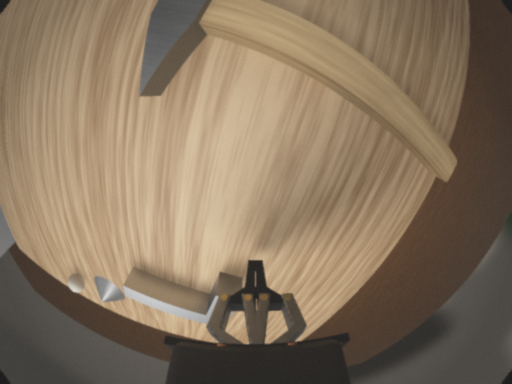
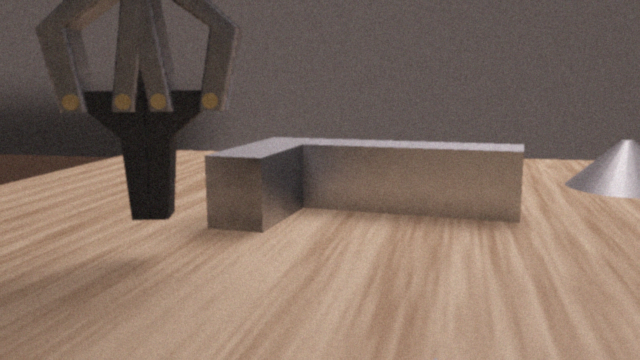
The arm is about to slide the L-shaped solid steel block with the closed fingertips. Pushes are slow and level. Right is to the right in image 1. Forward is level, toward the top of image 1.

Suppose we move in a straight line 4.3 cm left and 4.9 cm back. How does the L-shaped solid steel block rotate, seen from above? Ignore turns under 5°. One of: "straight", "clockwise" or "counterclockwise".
clockwise

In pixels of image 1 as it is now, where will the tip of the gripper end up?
(211, 296)

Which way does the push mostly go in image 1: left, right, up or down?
left

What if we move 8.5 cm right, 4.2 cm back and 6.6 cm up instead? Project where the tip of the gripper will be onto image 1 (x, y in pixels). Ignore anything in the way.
(361, 344)

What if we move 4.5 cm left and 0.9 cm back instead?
(201, 270)

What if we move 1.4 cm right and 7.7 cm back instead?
(269, 310)

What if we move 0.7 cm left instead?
(247, 264)
